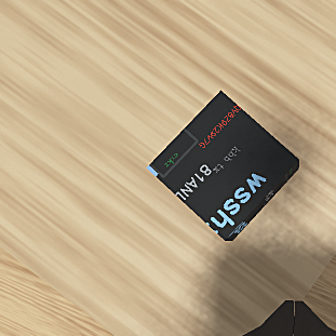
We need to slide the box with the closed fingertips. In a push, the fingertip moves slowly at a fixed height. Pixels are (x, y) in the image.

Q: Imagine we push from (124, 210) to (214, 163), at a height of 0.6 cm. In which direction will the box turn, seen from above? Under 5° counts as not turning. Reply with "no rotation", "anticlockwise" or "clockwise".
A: clockwise
